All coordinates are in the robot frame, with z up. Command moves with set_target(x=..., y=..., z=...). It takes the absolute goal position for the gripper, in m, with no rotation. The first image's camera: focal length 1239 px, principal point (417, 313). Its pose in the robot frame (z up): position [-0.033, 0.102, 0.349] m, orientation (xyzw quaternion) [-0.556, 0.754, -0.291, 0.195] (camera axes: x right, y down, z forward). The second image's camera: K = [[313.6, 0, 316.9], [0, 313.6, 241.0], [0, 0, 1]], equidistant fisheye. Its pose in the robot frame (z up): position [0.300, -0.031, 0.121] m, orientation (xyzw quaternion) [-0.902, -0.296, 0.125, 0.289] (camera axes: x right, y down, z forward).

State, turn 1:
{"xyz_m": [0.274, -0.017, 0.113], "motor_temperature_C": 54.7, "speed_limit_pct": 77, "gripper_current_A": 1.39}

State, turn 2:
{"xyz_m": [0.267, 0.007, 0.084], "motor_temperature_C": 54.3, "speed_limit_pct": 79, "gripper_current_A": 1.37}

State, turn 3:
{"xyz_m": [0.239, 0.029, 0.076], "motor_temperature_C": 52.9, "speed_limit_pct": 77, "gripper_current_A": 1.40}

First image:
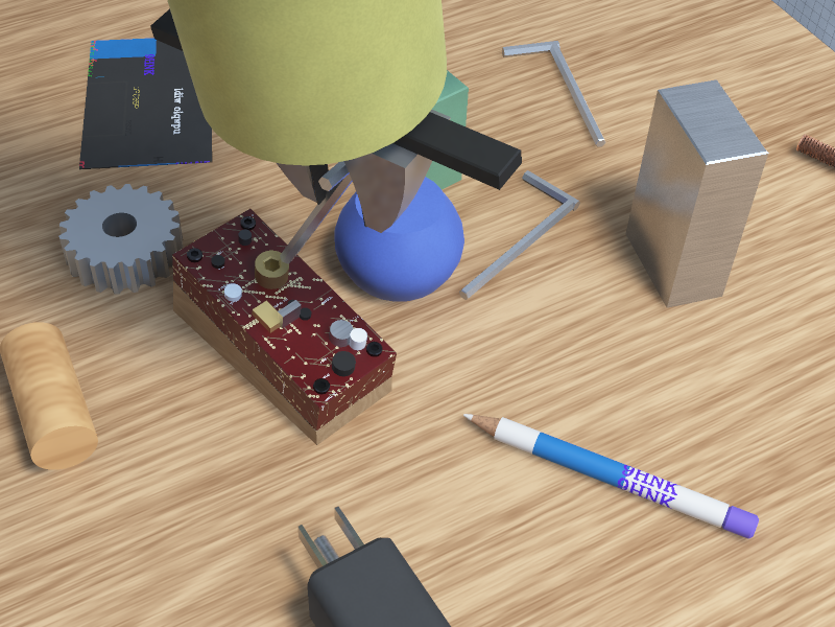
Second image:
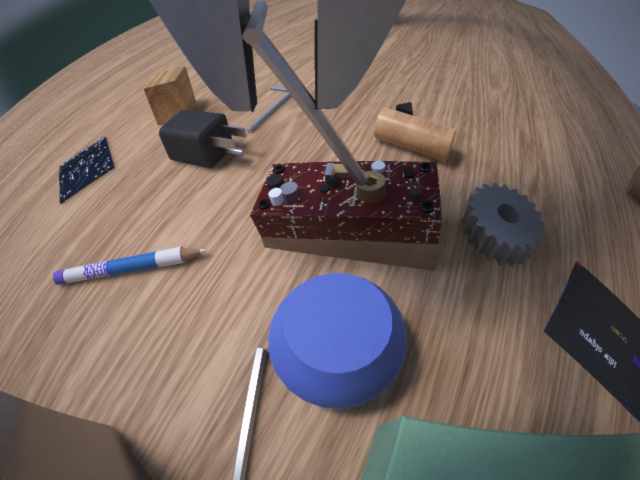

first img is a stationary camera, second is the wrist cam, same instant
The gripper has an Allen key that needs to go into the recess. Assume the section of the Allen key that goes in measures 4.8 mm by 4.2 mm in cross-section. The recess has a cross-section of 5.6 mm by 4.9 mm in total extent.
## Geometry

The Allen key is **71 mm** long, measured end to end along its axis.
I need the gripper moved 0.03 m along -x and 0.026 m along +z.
set_target(x=0.209, y=0.029, z=0.102)
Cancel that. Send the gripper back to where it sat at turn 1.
set_target(x=0.274, y=-0.017, z=0.113)
